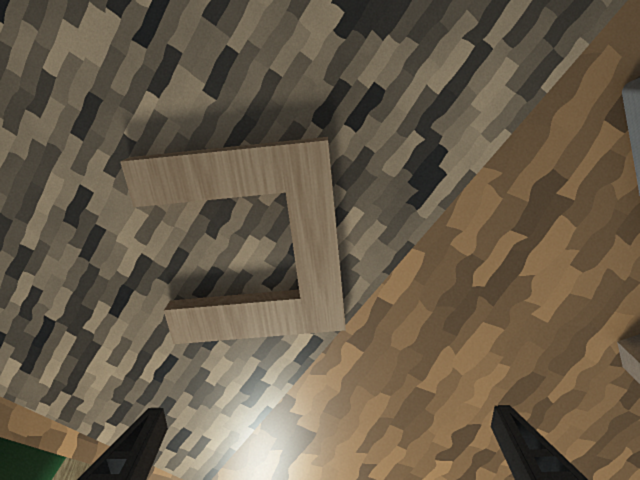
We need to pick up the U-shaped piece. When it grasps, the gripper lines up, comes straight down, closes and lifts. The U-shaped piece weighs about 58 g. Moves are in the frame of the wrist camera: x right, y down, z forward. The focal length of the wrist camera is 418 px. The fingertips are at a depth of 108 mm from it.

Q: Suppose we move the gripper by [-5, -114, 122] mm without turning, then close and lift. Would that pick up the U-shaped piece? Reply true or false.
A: false
